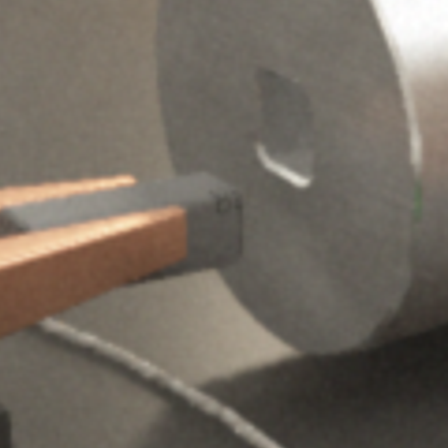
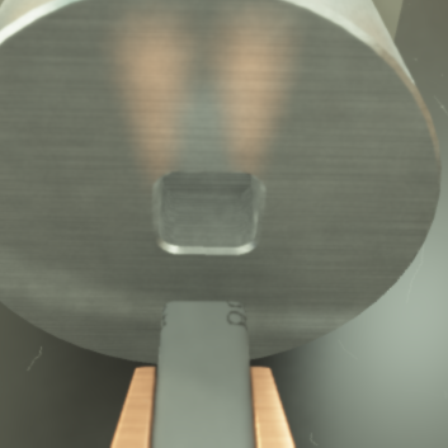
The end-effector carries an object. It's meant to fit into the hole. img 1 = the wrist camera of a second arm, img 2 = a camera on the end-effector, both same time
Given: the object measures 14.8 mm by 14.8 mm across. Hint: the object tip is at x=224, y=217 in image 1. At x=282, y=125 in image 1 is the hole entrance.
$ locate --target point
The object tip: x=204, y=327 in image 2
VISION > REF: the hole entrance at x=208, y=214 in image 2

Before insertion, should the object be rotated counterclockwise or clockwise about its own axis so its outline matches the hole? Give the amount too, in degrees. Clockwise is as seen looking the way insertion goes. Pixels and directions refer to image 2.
1 degree clockwise
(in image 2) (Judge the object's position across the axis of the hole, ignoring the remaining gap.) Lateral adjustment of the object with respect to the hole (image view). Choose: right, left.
Right
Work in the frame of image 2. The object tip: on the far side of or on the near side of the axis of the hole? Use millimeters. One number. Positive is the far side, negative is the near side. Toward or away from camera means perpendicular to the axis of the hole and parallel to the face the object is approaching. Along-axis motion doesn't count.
+15.8
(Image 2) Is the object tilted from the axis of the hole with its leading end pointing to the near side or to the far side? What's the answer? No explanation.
far side
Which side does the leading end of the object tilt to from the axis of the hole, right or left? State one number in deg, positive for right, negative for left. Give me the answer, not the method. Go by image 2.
+1
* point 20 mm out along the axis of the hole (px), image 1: x=189, y=146
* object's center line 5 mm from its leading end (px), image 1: x=201, y=221
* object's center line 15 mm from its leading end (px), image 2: x=203, y=399
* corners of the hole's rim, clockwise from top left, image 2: x=156, y=174, x=262, y=176, x=254, y=251, x=158, y=249
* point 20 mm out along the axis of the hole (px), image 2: x=209, y=300
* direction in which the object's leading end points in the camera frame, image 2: [0.01, -0.54, 0.84]
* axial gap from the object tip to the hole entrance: 12.8 mm
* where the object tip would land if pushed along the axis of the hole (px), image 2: x=204, y=274
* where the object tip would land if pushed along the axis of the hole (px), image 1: x=282, y=202
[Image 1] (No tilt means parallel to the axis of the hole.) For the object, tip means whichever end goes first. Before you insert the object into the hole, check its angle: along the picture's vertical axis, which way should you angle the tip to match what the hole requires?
Up
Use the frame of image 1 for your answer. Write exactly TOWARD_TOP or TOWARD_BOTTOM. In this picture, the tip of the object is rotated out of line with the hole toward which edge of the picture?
TOWARD_BOTTOM
